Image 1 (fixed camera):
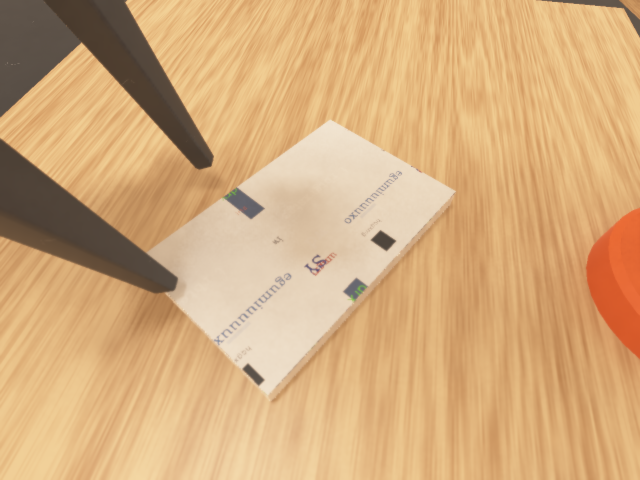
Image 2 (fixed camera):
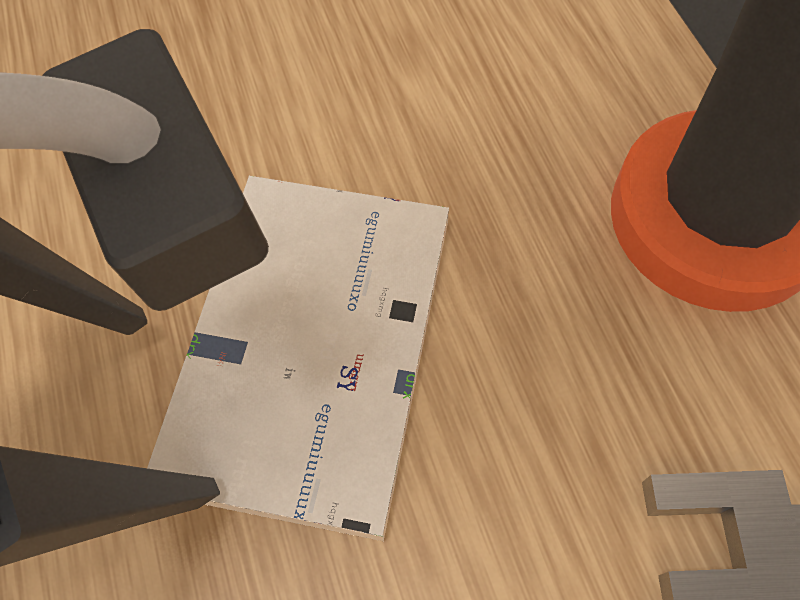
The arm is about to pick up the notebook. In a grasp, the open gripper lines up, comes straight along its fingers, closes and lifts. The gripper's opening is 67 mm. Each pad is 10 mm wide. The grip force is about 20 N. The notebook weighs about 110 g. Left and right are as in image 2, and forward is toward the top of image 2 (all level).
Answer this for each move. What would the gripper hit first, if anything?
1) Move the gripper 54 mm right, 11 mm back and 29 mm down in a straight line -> The notebook
